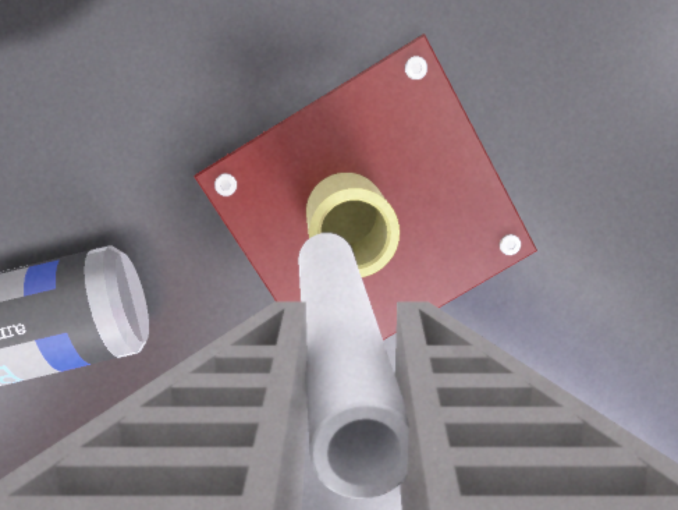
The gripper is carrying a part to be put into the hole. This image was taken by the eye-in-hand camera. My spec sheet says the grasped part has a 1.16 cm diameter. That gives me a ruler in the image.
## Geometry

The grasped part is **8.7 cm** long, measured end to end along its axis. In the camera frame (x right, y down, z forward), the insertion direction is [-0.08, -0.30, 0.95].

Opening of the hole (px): x=354, y=233
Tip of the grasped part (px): x=326, y=260
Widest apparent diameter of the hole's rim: 67 px
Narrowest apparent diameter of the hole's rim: 65 px
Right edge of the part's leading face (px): x=353, y=259
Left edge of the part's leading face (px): x=298, y=260
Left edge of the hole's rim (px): x=320, y=234
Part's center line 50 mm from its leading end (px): x=341, y=338
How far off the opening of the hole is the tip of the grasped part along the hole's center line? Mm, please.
Can't tell exactly when looking along the axis: about 0 to 11 mm. A side view would help.
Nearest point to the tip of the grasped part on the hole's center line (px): x=354, y=235
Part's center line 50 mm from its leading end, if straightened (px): x=341, y=338
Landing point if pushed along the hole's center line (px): x=325, y=258
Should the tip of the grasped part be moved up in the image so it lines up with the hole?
Yes
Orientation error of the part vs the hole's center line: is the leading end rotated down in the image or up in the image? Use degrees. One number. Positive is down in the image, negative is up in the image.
0
